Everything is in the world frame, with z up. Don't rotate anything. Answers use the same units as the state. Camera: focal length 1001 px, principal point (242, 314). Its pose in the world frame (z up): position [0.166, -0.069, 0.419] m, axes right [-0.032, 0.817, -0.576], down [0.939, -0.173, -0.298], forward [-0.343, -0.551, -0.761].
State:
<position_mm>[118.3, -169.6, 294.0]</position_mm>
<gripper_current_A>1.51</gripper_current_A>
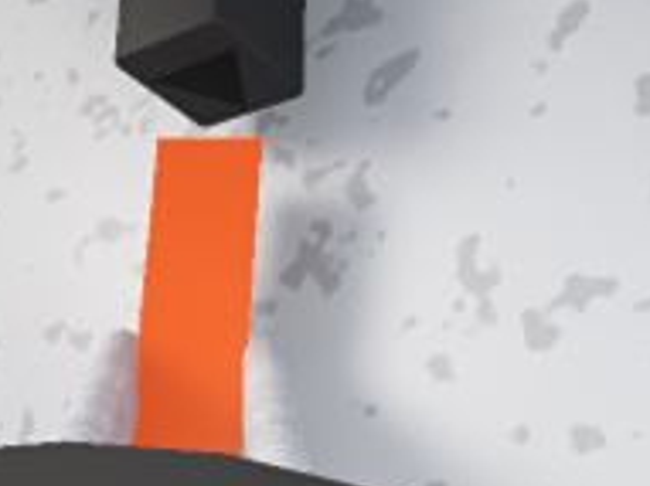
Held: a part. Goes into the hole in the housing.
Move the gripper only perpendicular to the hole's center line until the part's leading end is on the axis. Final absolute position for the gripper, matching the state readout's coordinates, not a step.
[118.3, -169.3, 297.0]
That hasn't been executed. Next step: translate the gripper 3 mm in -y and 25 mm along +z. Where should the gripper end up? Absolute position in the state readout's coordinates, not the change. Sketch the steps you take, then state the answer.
Now at [118.3, -169.6, 294.0]
Move by [0.0, -3.0, 25.0]
x: 118.3 + 0.0 = 118.3
y: -169.6 - 3.0 = -172.6
z: 294.0 + 25.0 = 319.0
Answer: [118.3, -172.6, 319.0]
